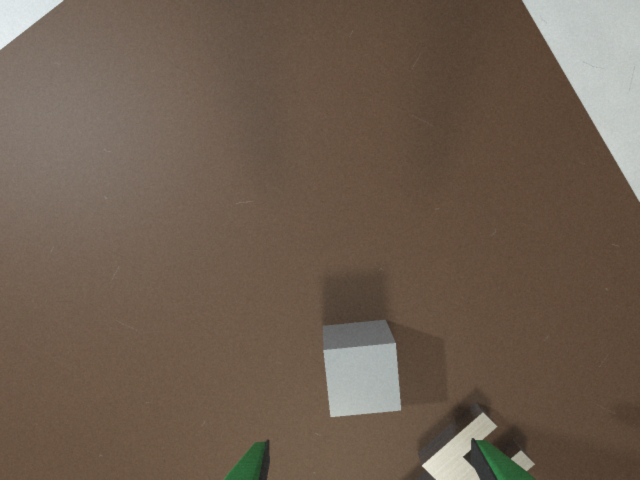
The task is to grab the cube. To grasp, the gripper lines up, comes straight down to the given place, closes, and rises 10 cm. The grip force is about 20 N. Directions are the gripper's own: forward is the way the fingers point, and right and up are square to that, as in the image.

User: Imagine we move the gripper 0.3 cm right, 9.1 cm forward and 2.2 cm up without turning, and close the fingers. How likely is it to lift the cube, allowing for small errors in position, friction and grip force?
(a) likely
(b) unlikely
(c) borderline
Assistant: b
